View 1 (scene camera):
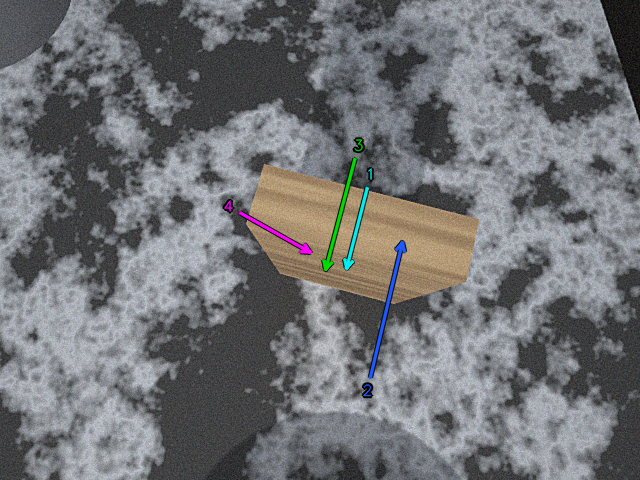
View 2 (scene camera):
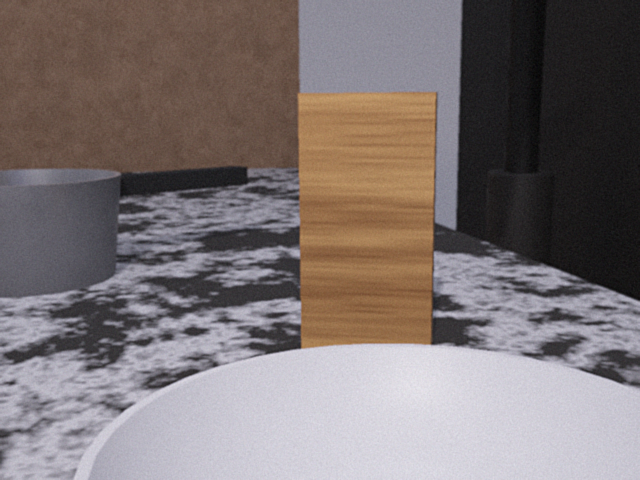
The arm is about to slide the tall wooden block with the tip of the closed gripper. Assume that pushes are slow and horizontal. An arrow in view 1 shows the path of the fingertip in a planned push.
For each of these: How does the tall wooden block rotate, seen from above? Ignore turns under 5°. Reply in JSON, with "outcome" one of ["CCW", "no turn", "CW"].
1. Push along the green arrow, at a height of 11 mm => {"outcome": "CCW"}
